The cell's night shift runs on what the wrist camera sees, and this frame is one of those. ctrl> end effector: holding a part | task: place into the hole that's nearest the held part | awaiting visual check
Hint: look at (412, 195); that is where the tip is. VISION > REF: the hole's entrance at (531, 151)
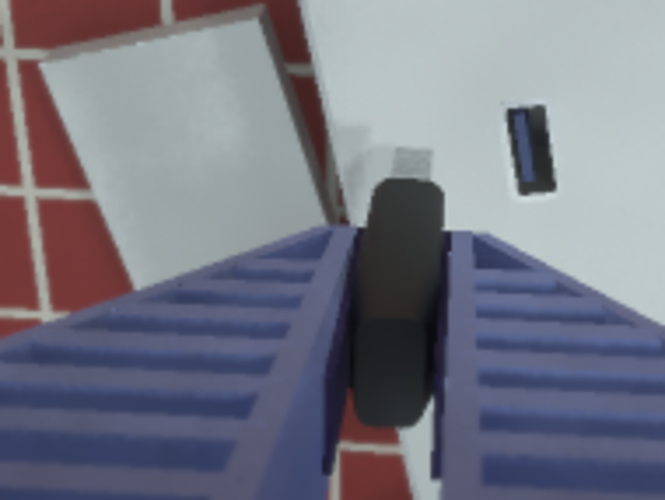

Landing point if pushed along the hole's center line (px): (418, 156)
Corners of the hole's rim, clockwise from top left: (504, 108), (544, 104), (557, 191), (518, 196)
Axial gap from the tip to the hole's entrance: 9.2 mm

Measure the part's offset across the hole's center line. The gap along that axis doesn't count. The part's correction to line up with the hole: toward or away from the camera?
Toward

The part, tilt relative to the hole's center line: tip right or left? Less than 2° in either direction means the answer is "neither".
neither

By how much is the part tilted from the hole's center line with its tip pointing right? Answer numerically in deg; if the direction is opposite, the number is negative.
-1.4
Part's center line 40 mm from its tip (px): (389, 372)
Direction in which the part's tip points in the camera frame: [0.03, -0.29, 0.96]

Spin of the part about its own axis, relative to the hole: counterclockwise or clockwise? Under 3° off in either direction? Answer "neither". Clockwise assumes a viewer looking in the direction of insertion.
Clockwise

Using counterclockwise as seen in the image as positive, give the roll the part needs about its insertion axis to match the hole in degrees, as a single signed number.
11.2

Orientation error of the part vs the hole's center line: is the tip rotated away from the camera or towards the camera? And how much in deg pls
Away, 9.3°

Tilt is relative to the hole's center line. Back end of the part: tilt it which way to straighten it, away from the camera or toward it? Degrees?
Away from the camera, 9.3°
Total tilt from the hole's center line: 9.4°
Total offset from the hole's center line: 14.0 mm
